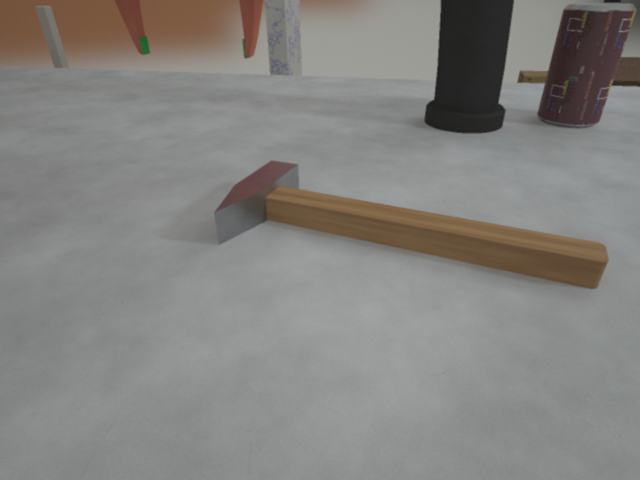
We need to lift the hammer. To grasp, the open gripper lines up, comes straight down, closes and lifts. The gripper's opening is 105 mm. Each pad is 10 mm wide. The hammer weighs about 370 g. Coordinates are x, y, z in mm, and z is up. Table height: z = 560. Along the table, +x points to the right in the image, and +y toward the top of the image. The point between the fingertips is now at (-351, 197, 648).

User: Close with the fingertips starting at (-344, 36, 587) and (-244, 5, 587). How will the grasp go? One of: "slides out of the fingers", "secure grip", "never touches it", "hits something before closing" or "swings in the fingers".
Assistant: never touches it
